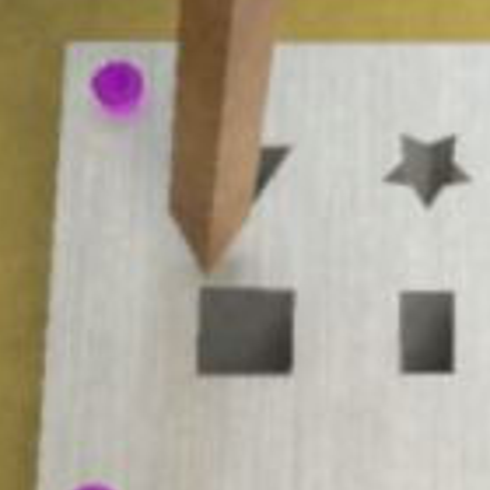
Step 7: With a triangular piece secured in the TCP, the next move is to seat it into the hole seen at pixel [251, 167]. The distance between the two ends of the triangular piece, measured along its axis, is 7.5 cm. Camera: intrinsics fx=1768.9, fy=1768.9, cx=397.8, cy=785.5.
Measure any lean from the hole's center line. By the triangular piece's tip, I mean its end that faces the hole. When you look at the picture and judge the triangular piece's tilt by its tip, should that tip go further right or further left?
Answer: The tip should go further right.
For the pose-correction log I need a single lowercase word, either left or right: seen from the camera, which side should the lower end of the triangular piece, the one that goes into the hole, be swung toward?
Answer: right
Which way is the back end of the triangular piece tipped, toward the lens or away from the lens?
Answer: Toward the lens
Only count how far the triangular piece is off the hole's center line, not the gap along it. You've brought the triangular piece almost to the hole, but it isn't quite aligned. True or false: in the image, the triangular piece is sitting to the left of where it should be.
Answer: True
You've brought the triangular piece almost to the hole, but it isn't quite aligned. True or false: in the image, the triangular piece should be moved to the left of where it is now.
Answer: False
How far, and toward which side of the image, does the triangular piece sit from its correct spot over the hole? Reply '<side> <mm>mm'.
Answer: left 5.3mm
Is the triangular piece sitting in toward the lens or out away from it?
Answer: in
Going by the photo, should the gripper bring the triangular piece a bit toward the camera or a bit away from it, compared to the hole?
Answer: A bit away from the camera, 8.2 mm.
